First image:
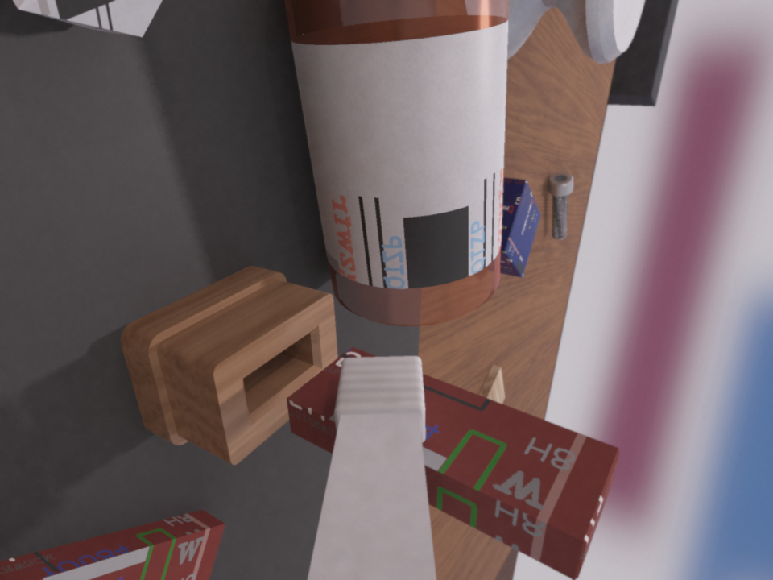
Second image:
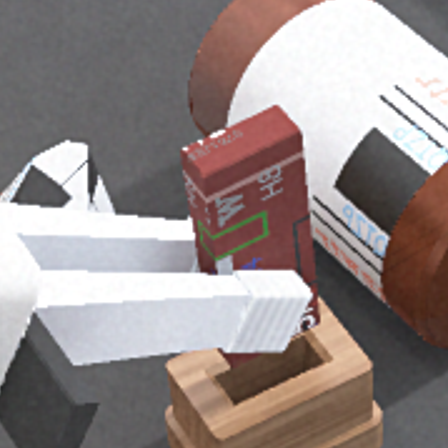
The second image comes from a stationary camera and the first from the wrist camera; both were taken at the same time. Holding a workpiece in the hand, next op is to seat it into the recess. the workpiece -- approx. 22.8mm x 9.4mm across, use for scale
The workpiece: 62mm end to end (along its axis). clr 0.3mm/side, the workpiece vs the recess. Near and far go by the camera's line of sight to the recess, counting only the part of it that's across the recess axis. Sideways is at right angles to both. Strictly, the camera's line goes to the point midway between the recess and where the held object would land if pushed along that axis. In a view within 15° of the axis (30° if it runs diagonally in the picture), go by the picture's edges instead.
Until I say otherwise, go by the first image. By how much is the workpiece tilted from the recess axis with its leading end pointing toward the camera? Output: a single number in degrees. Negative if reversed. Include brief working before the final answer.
If it were straight, the workpiece would be seen about 58° from end-on
It's seen about 57° from end-on
Its back end leans 58 - 57 = 1° toward the camera, so its leading end points away from the camera
Final answer: -1

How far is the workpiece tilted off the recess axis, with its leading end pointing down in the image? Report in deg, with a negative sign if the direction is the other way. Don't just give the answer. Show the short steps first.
Leading end at (321, 386)
50 mm back along its center line: (531, 480)
If it were straight, that would be at (535, 468)
The difference has a component of 12.8 px down in the image
At about 5.61 px/mm, that's 12.8 / 5.61 = 2.3 mm
Its back end leans asin(2.3 / 50) = 3° that way, so its leading end points up in the image
Final answer: -3

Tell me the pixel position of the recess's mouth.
(286, 373)

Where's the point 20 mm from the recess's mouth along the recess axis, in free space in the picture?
(354, 399)

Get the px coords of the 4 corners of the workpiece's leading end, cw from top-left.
(286, 398), (349, 348), (351, 377), (290, 428)

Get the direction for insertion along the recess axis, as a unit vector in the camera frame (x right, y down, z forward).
[-0.85, -0.21, 0.48]

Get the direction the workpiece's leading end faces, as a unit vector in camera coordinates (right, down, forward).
[-0.83, -0.25, 0.50]

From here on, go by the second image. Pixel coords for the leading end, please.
(266, 333)

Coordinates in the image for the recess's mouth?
(269, 365)

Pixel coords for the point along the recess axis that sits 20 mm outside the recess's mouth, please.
(264, 306)

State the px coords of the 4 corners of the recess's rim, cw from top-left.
(213, 371), (302, 330), (324, 358), (234, 400)

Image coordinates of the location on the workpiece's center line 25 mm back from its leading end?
(256, 260)

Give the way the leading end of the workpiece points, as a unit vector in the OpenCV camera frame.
[0.03, 0.66, 0.75]

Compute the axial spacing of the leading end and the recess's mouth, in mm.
10.8 mm

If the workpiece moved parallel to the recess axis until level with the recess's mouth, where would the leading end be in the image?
(268, 365)

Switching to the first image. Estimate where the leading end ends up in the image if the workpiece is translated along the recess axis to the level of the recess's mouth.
(286, 373)
